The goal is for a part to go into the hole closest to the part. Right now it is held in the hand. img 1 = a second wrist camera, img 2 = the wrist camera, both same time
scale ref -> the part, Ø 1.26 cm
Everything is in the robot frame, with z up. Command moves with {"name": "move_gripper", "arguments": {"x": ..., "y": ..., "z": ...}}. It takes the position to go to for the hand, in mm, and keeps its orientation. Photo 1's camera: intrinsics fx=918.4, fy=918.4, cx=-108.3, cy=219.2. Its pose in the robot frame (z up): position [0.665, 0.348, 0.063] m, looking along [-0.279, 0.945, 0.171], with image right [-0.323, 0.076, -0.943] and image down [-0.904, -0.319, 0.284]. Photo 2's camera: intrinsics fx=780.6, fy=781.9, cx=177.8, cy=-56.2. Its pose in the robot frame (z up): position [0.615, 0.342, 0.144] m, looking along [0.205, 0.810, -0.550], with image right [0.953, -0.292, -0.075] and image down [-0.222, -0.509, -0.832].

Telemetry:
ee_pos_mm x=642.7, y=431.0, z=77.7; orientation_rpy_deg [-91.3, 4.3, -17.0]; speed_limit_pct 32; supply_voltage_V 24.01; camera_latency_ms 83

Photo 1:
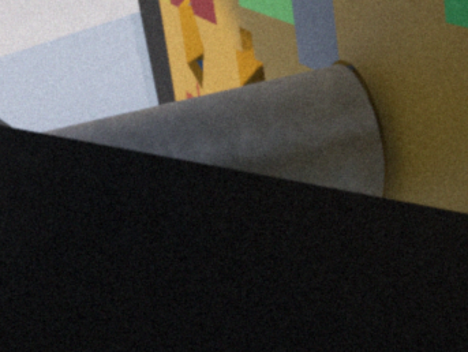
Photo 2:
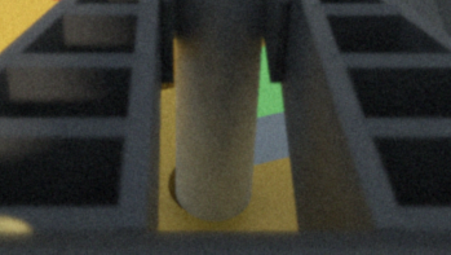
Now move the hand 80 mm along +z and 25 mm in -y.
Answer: {"name": "move_gripper", "arguments": {"x": 642.7, "y": 406.0, "z": 157.7}}
